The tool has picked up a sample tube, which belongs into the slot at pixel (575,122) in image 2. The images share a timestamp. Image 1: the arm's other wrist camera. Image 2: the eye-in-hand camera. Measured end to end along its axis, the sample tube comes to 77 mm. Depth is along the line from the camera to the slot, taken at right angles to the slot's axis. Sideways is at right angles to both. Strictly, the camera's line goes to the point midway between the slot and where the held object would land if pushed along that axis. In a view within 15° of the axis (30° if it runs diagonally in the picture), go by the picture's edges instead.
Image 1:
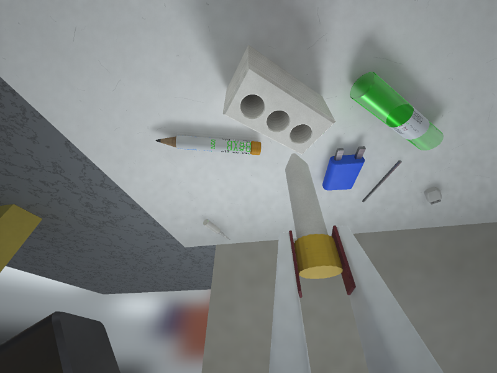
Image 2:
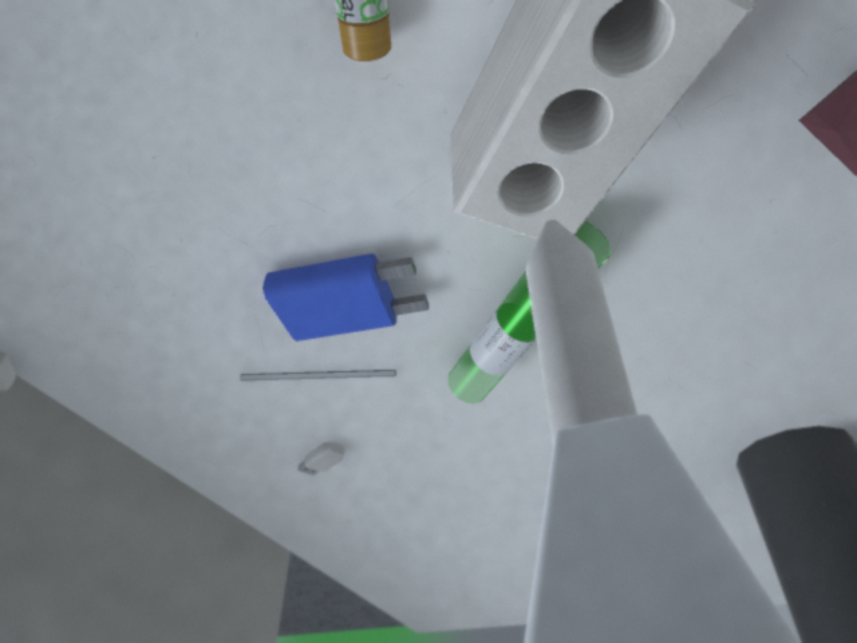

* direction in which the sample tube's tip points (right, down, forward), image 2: [0.00, -0.76, 0.65]
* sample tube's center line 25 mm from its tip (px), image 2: [568, 306]
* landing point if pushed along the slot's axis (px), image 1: [288, 132]
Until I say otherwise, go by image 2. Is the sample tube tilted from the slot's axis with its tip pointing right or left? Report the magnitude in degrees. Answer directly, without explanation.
0 degrees
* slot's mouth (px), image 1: [278, 121]
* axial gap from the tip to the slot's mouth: 0.0268 m
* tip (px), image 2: [551, 225]
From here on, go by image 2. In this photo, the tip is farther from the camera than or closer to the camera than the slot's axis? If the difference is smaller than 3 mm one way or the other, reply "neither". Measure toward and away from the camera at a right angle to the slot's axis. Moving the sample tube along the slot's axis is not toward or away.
farther
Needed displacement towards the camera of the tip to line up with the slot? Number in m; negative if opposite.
0.0066
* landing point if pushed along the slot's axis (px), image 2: [537, 158]
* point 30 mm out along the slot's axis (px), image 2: [598, 198]
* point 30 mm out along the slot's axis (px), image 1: [282, 147]
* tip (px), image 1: [293, 155]
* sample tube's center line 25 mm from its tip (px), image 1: [299, 182]
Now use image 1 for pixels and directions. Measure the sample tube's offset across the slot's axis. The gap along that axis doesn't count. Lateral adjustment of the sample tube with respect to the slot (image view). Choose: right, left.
Left
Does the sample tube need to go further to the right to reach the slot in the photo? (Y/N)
N
